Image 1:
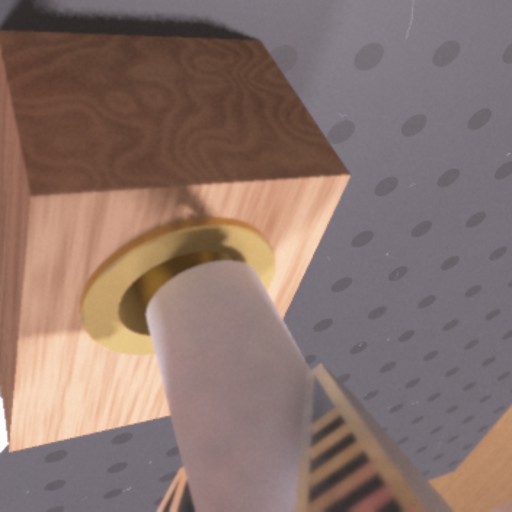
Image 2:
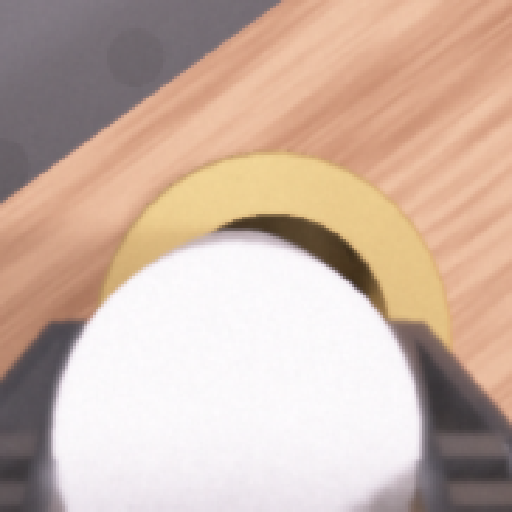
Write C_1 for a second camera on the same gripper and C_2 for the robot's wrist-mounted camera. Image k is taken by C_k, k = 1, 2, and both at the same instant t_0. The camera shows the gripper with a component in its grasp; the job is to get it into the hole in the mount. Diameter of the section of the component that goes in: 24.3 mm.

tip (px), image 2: (237, 340)
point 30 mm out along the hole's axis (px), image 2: (282, 387)
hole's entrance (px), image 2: (273, 335)
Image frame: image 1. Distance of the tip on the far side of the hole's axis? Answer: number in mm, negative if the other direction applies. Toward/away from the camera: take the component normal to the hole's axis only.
-1.9
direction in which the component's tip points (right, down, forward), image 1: [-0.37, -0.66, 0.65]
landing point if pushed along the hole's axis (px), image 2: (237, 335)
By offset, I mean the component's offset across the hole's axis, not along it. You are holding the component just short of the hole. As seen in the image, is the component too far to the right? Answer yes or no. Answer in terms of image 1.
Yes
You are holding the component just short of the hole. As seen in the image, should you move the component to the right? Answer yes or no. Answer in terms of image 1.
No
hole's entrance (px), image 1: (183, 295)
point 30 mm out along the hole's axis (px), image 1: (237, 442)
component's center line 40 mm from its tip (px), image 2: (237, 421)
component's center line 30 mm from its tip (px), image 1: (263, 451)
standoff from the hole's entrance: 3.8 mm
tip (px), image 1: (204, 299)
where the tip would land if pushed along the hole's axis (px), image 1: (198, 284)
